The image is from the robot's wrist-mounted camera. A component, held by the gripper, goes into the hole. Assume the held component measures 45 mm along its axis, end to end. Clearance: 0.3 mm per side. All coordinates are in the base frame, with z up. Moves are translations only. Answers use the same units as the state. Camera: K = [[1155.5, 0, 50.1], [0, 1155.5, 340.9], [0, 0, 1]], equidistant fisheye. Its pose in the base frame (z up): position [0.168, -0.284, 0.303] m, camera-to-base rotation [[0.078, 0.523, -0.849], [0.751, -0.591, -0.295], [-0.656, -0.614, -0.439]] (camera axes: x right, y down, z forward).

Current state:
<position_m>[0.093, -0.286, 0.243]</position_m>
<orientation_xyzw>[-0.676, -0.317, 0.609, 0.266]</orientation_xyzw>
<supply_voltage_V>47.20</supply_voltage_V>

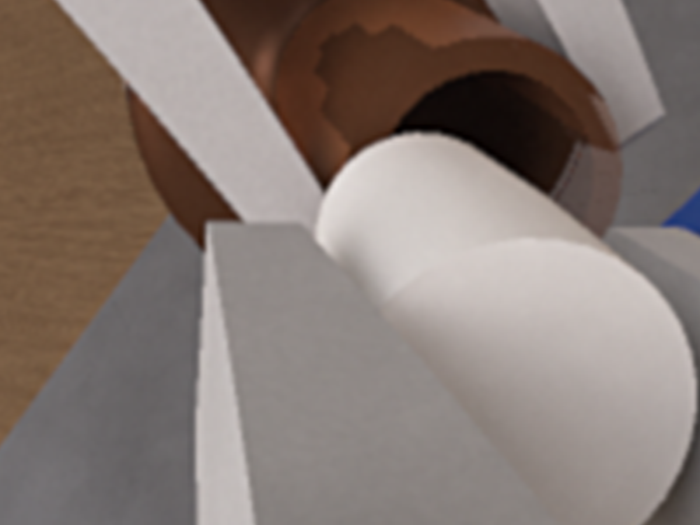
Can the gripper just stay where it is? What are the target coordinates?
[0.093, -0.286, 0.243]

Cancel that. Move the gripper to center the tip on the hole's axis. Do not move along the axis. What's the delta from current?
[0.000, 0.009, -0.002]
